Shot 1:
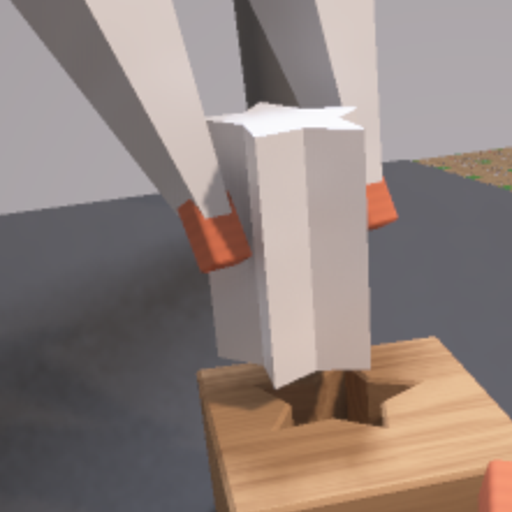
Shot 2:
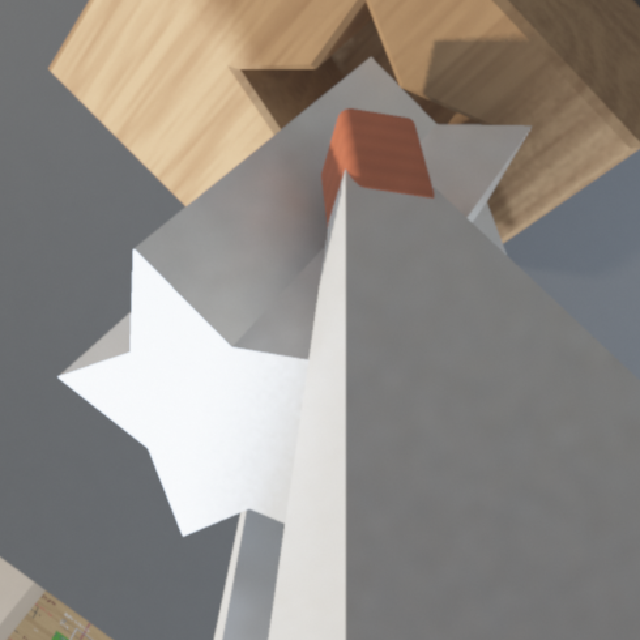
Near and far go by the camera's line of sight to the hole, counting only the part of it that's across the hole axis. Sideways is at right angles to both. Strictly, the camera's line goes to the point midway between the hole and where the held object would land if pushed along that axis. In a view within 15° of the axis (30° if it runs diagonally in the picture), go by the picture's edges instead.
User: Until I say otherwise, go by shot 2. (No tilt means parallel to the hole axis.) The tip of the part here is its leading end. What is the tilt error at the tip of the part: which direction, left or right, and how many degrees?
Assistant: Right, 3°
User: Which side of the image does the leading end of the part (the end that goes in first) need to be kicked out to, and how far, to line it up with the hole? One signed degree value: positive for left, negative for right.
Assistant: 3°
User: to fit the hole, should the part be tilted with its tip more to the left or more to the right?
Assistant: left
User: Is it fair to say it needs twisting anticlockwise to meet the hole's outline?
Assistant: No
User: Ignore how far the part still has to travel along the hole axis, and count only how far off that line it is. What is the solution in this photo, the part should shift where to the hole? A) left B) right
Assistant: A
